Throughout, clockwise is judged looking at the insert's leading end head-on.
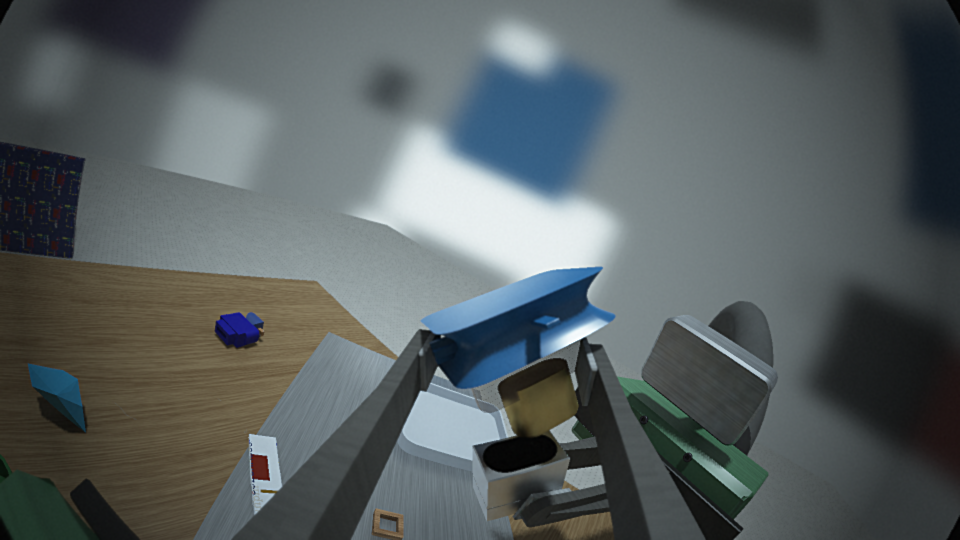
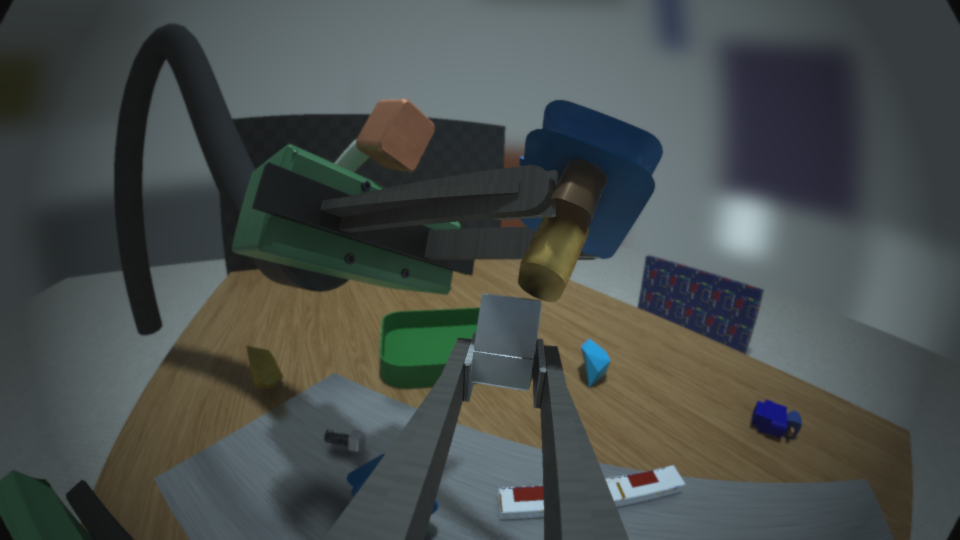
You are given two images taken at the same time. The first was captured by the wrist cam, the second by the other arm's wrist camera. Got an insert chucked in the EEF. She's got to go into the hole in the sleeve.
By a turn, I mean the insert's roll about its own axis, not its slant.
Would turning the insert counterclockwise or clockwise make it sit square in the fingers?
Counterclockwise
